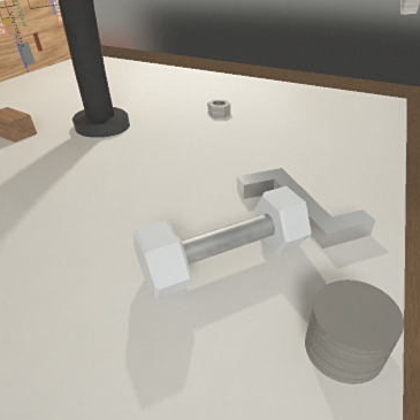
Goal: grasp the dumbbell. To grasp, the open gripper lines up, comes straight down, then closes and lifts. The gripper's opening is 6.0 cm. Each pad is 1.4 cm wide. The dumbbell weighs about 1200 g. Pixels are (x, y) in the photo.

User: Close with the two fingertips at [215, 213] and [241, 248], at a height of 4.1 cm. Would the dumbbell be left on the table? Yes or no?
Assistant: Yes
